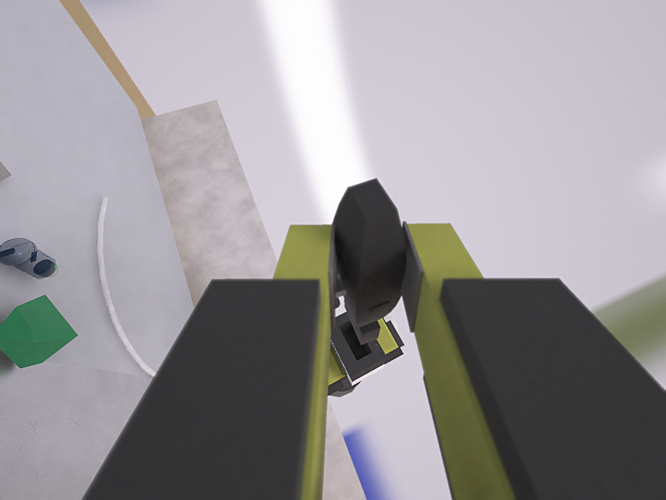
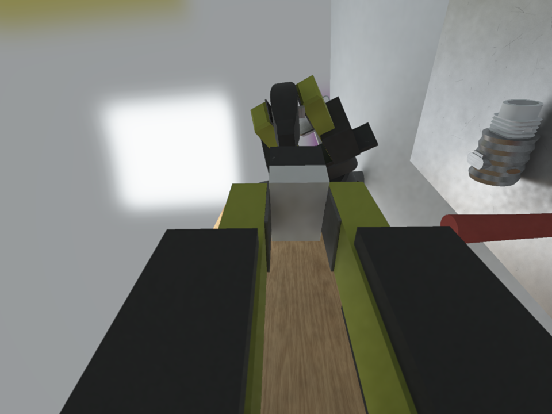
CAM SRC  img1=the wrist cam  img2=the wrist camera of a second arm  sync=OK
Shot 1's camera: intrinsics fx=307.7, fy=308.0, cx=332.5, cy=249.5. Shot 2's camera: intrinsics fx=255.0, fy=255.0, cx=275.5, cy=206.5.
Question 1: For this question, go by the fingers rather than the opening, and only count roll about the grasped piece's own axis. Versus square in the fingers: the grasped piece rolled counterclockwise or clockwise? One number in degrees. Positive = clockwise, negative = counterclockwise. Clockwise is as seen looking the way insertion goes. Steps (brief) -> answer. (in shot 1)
Across its tip, its midline runs from [352, 325] to [368, 319]
Square in the fingers, that would run from [352, 322] to [369, 322]
So it's rolled about 22° counterclockwise
So: -22
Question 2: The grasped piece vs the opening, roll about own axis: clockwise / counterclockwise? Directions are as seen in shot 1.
Clockwise
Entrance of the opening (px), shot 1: [354, 339]
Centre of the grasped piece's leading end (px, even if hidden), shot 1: [360, 322]
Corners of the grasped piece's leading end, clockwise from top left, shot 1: [345, 308], [360, 302], [377, 338], [360, 344]
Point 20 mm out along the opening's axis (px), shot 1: [355, 325]
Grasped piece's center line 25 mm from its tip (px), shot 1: [362, 300]
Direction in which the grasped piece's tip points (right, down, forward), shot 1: [0.04, 0.57, 0.82]
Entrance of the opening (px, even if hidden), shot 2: [294, 177]
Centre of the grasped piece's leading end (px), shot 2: [287, 151]
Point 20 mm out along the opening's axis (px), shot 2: [292, 154]
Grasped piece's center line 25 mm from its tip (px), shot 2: [286, 129]
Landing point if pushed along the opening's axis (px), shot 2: [289, 179]
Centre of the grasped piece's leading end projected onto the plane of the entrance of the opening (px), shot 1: [359, 338]
